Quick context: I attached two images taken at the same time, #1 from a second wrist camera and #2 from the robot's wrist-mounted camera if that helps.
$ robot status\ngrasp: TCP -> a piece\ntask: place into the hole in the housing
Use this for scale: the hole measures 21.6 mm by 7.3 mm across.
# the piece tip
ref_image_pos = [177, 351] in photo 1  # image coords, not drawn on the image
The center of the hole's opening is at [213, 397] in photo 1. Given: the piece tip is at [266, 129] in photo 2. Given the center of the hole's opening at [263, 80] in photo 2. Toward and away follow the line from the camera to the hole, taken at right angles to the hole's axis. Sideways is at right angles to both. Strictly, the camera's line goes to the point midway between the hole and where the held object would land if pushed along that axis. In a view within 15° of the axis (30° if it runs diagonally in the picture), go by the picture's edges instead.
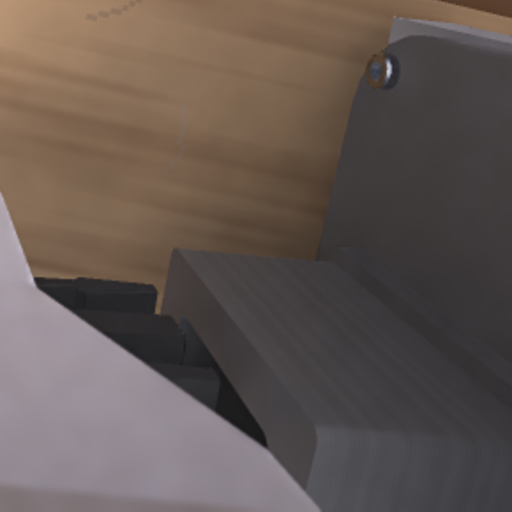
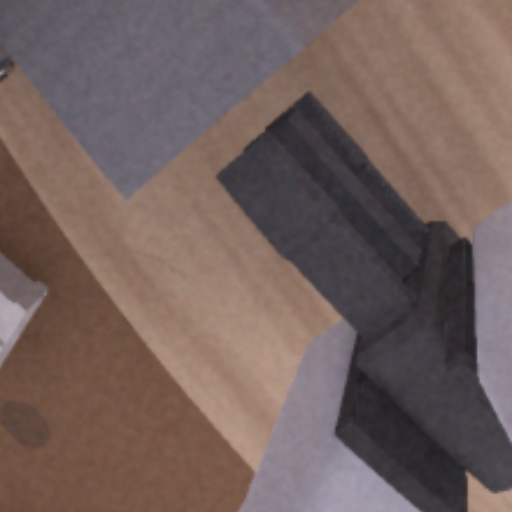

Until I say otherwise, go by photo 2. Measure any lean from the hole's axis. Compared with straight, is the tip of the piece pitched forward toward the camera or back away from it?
The tip is pitched back away from the camera.
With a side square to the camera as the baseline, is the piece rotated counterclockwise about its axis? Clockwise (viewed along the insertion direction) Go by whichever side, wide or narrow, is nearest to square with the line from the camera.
yes
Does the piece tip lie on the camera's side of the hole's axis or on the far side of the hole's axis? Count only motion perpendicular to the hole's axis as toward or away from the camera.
far side
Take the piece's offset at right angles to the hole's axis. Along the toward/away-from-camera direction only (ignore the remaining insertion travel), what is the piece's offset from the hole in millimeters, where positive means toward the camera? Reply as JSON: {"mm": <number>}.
{"mm": -3.4}
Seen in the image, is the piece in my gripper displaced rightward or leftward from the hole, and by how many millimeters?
Leftward, 2.7 mm
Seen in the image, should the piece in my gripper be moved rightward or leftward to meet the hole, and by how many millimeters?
Rightward, 2.7 mm
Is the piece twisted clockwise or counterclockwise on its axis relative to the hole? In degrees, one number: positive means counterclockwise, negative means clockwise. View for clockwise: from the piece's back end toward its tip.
1
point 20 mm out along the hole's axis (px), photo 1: [26, 382]
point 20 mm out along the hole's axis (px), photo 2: [406, 245]
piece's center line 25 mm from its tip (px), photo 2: [437, 319]
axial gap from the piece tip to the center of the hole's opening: 3.7 mm
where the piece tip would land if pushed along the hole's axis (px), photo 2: [241, 99]
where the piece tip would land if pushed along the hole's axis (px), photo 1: [211, 353]
